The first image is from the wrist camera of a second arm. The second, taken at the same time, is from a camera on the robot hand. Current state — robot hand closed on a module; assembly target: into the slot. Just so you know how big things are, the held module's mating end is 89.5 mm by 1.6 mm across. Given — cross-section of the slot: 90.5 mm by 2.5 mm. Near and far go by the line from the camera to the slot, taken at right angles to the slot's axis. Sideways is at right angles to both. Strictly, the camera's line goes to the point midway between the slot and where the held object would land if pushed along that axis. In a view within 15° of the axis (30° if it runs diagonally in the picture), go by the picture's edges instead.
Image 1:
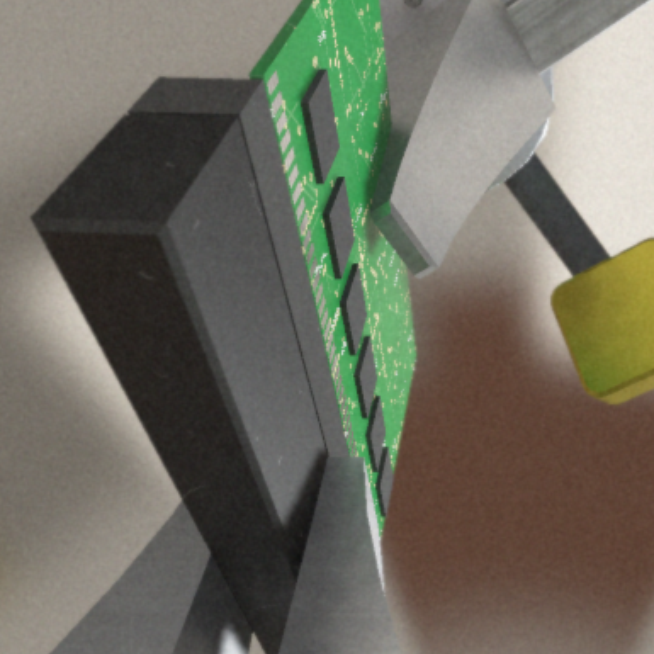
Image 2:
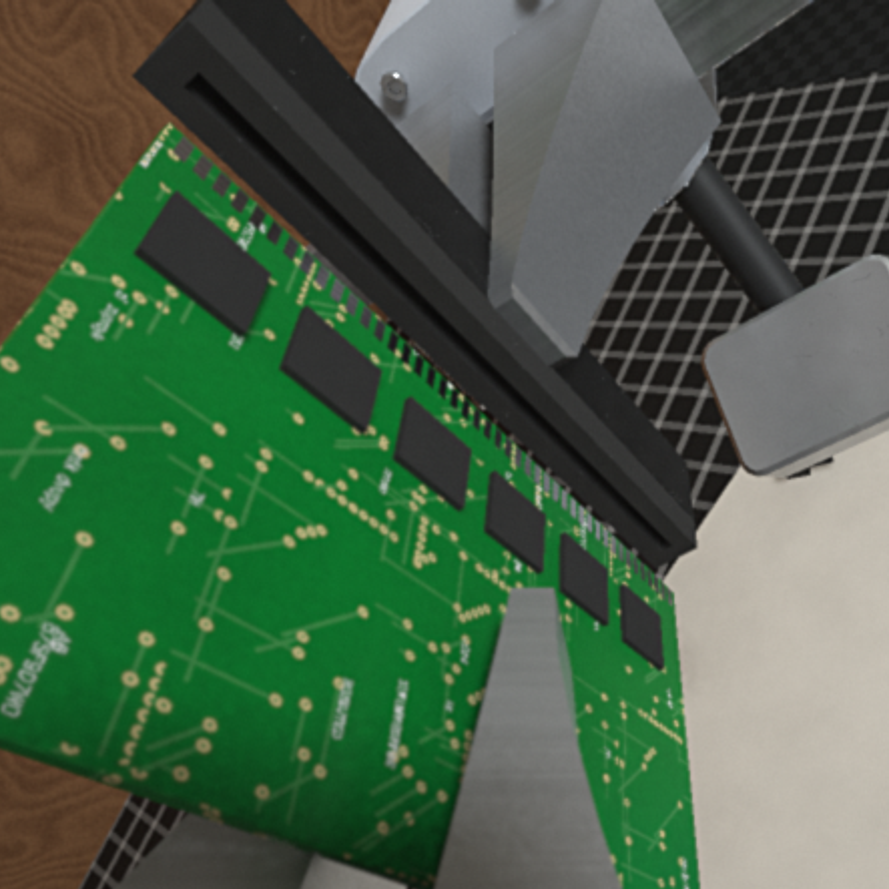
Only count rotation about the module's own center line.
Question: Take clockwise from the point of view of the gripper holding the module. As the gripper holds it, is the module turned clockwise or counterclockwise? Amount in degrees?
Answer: Counterclockwise, 31°
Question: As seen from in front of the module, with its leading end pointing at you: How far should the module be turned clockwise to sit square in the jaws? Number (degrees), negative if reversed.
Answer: -31
